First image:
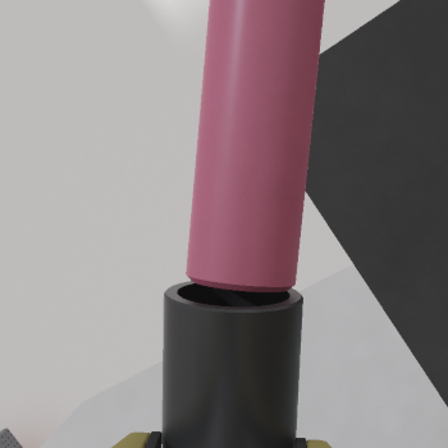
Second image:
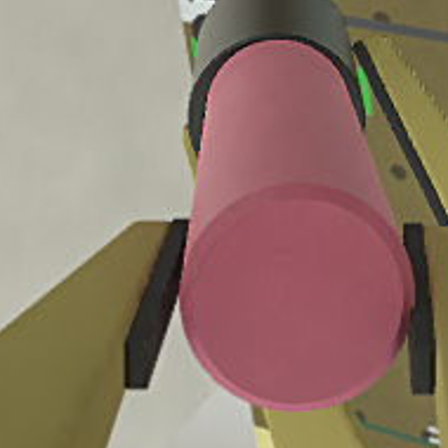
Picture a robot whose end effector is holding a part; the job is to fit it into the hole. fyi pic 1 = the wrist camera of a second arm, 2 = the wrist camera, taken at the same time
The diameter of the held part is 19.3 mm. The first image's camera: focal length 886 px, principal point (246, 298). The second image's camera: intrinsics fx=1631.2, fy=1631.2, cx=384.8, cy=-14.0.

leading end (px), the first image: (240, 284)
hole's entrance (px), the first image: (233, 293)
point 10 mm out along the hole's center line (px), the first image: (235, 236)
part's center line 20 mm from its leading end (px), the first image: (251, 169)
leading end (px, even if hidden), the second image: (278, 109)
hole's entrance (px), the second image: (276, 120)
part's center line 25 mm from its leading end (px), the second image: (282, 146)
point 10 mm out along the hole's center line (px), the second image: (277, 143)
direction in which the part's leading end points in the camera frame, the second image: [-0.08, -0.10, 0.99]
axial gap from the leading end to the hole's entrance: 1.2 mm
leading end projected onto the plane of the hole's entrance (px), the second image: (278, 106)
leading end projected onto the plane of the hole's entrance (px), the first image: (239, 291)
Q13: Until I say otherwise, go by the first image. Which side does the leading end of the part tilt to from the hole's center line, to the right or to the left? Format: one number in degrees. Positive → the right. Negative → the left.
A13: -4
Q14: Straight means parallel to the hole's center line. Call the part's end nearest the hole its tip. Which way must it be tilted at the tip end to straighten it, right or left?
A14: right
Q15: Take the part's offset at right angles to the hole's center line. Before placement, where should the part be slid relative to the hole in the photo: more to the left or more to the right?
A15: It should be slid more to the left.
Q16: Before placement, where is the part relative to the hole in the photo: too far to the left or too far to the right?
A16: It's too far to the right.
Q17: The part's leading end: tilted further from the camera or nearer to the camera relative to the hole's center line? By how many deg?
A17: 6° nearer
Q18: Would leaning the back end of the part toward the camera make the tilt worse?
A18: No
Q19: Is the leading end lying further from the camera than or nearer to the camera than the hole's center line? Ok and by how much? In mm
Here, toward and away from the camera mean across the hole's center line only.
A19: 1.6 mm further
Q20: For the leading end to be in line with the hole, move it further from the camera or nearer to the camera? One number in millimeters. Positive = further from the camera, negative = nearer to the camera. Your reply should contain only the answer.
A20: -1.6
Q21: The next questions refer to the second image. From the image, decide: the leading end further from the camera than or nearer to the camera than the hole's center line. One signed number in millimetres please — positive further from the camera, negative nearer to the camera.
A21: -1.9
